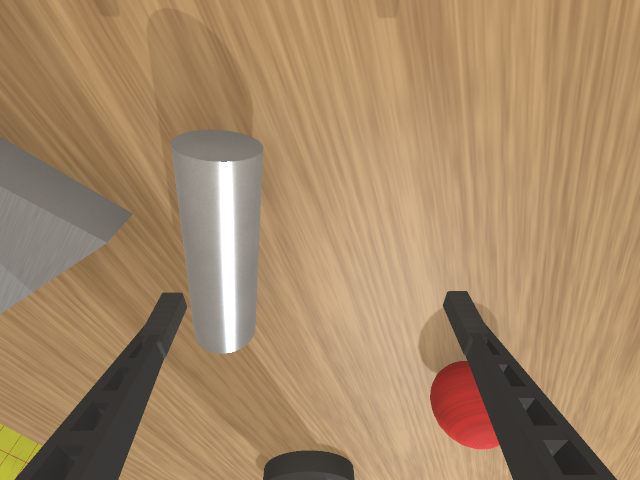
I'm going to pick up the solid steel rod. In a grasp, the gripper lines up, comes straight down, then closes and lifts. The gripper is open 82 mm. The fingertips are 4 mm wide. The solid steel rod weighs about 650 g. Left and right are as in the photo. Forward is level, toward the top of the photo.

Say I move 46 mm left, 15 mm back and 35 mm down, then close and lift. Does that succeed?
No

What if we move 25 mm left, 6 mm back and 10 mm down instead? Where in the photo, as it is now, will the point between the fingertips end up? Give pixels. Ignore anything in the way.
(245, 291)

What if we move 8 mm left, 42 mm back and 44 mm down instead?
(299, 295)

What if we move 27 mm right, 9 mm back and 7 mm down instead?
(392, 303)

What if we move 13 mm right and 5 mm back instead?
(355, 308)
